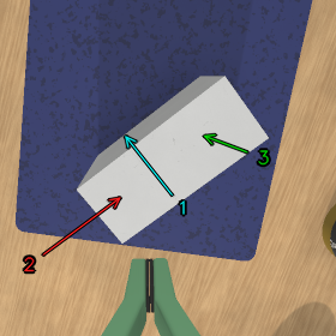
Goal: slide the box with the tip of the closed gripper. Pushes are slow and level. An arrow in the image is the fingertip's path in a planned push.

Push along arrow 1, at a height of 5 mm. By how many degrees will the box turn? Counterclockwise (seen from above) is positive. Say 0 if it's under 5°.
-46
